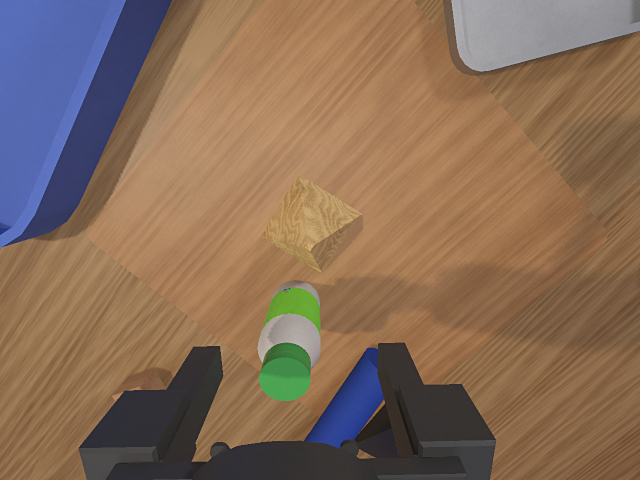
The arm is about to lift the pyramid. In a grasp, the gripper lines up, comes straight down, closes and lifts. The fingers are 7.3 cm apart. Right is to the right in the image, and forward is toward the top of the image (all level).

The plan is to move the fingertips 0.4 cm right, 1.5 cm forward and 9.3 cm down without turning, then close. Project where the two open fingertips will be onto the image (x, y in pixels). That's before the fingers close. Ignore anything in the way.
(262, 263) and (361, 261)

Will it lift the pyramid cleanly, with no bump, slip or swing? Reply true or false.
false

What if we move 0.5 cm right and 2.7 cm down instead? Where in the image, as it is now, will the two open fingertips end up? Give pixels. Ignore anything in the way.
(244, 329) and (377, 326)

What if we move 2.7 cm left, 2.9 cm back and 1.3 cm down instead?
(183, 391) and (319, 388)
